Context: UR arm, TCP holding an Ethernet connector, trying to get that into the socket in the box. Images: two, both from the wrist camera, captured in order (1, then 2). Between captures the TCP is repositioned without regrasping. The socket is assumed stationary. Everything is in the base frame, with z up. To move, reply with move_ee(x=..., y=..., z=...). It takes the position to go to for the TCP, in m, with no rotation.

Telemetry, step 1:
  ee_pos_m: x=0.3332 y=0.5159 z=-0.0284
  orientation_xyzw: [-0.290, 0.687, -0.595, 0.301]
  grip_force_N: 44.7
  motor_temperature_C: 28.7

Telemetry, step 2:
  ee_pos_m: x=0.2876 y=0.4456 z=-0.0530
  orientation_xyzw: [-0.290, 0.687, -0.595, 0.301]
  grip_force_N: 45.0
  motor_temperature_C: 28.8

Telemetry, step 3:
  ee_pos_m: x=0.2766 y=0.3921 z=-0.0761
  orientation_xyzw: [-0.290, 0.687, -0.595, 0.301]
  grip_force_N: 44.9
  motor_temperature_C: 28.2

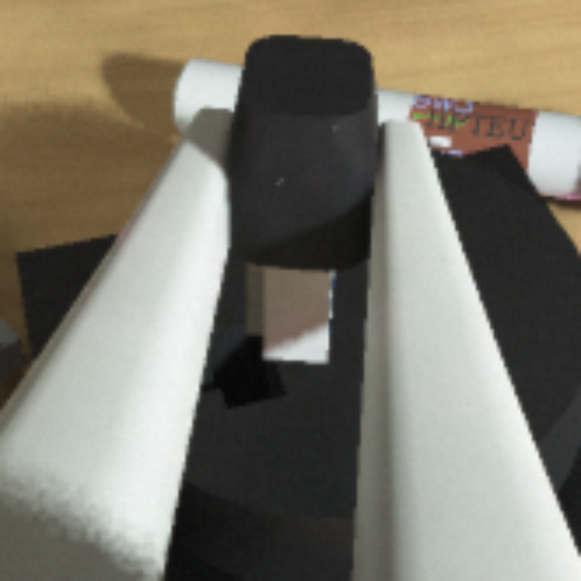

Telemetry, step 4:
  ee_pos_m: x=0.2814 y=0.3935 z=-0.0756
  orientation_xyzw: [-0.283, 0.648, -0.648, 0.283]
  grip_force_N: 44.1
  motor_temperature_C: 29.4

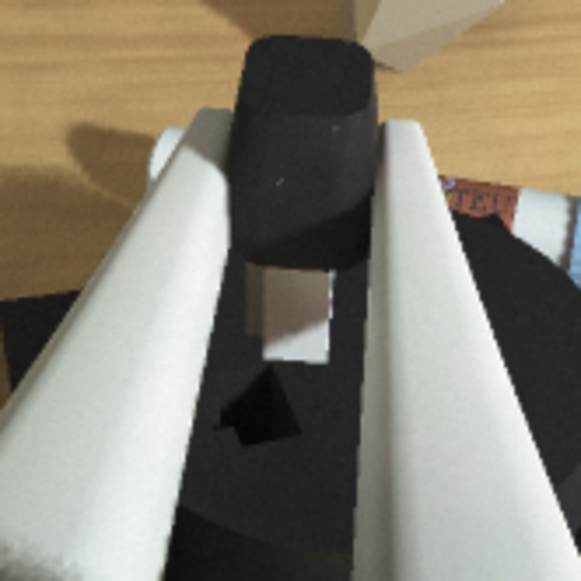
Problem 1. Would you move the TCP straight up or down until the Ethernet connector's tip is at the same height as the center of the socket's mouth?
move_ee(x=0.2814, y=0.3935, z=-0.0888)

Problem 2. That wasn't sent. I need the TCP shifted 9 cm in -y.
move_ee(x=0.2814, y=0.3035, z=-0.0756)
